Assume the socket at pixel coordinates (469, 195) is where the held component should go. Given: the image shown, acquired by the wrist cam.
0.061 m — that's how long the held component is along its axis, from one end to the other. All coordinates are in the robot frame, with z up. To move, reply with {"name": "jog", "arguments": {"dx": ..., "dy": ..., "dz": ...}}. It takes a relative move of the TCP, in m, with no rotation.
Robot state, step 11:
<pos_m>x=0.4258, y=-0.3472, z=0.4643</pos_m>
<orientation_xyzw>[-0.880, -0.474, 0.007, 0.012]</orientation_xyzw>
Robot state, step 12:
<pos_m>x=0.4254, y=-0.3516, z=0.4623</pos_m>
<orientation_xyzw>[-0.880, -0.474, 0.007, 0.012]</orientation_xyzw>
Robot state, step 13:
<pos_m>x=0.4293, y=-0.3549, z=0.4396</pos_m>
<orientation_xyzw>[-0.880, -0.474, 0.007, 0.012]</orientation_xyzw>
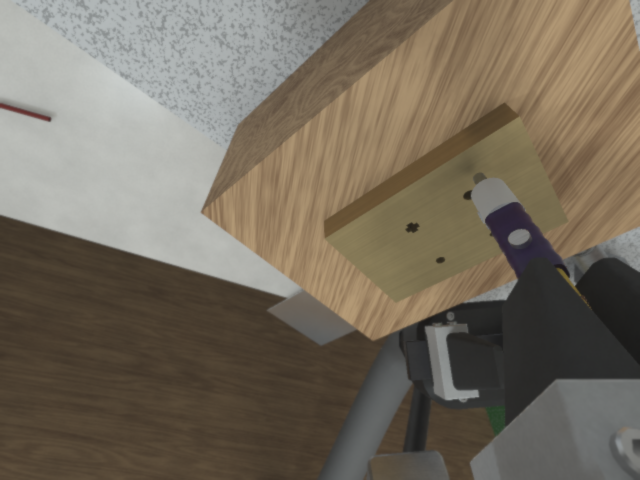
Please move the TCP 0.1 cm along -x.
{"name": "jog", "arguments": {"dx": -0.0010, "dy": 0.0000, "dz": 0.0000}}
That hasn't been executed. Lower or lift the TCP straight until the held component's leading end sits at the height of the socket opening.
{"name": "jog", "arguments": {"dx": 0.0000, "dy": 0.0000, "dz": -0.0035}}
